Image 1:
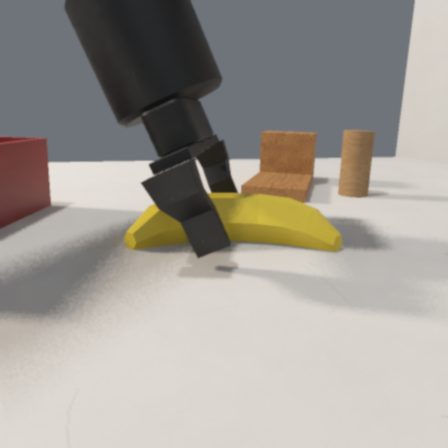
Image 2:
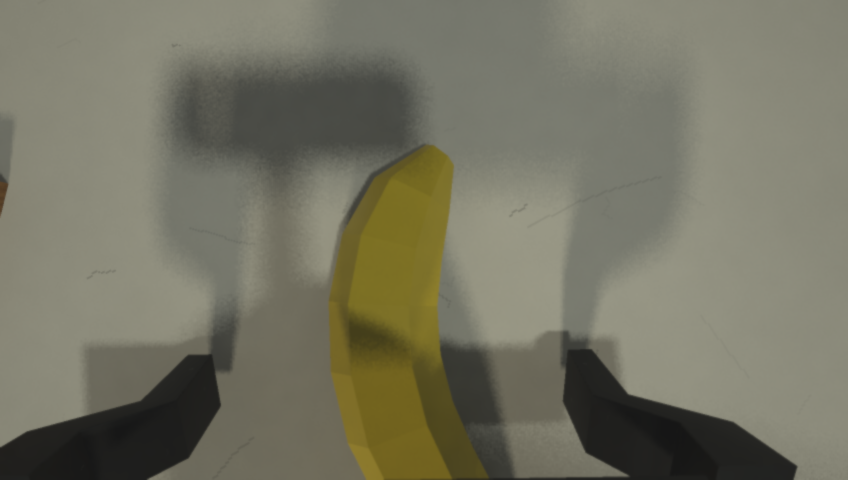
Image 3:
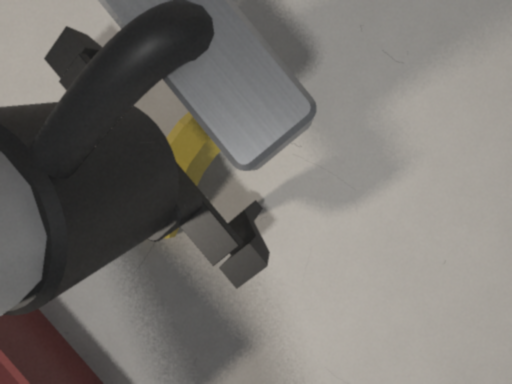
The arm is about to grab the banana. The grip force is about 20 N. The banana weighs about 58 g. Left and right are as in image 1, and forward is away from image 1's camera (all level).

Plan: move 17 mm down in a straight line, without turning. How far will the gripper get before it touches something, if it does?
About 6 mm
